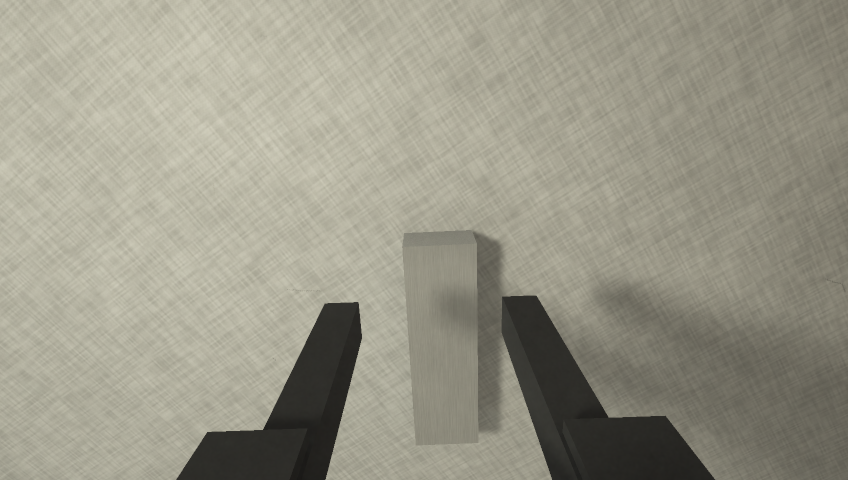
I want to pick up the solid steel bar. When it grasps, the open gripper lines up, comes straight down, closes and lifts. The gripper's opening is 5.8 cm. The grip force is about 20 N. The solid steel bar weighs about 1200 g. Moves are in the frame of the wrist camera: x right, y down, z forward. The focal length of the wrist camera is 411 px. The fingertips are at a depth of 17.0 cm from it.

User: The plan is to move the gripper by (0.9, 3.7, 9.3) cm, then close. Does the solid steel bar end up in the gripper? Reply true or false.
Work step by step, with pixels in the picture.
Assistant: Open fingertips: (397, 348) and (488, 344)
Their height above the table: 1.4 cm
Way in: clear.
The fingers overlap it by 1.2 cm from their tips.
Width at the pads: 4.1 cm
Once gripped, the pads press on it head-on.
Weight: about 1200 g
Center of mass: (442, 341), 0.3 cm horizontally from the middle of where it's gripped
The pads can hold that.
Answer: true

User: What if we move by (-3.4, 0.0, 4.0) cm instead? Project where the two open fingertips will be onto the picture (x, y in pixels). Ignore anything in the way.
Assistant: (307, 303) and (420, 299)

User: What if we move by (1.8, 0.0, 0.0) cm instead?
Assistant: (404, 318) and (545, 313)
